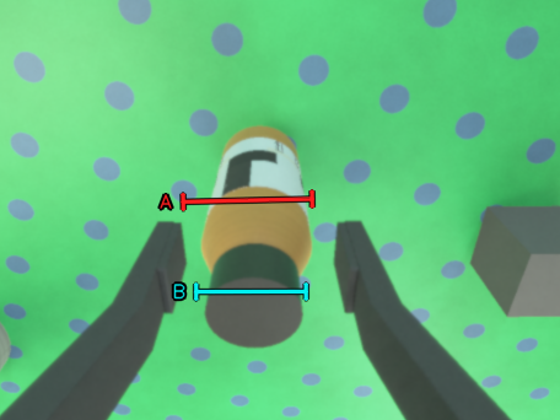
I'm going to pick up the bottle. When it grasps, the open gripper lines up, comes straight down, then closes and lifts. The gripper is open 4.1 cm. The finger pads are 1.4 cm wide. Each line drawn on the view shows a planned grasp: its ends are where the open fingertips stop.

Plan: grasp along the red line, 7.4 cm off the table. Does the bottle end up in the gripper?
No.
